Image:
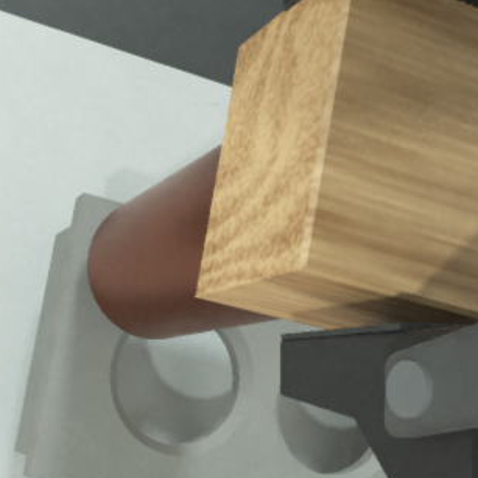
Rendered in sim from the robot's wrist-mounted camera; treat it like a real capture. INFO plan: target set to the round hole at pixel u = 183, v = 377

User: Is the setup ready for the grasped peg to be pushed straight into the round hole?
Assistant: No. Shift the grasped peg 21 mm down in the image and 5 mm away from the camera. Then slide it straight in.
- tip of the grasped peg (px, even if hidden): [149, 270]
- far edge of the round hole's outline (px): [244, 367]
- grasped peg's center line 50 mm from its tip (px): [313, 209]
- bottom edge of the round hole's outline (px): [193, 444]
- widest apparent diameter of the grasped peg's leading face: 118 px
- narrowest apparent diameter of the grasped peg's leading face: 107 px
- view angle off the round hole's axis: 26°
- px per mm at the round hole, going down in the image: 5.3
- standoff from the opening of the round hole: 3 mm
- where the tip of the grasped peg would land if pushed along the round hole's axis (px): [143, 272]
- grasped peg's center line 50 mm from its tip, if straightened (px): [312, 218]
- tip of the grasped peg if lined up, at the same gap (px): [190, 377]
